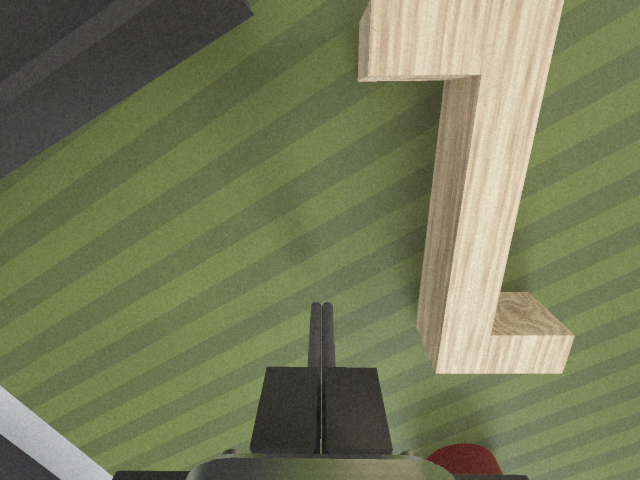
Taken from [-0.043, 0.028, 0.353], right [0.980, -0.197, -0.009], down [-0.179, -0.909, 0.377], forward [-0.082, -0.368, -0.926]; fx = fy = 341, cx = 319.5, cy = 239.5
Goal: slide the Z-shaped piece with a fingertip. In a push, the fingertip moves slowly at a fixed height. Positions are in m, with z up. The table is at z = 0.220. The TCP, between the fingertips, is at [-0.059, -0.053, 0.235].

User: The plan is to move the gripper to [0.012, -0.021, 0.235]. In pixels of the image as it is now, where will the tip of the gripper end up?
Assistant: [497, 212]

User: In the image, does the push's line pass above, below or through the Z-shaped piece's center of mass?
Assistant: Below it

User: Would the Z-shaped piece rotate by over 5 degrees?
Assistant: Yes

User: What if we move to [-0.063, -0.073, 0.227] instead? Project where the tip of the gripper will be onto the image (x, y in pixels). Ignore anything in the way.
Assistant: [323, 344]

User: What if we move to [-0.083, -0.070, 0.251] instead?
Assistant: [271, 387]

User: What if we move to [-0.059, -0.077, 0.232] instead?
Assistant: [332, 357]
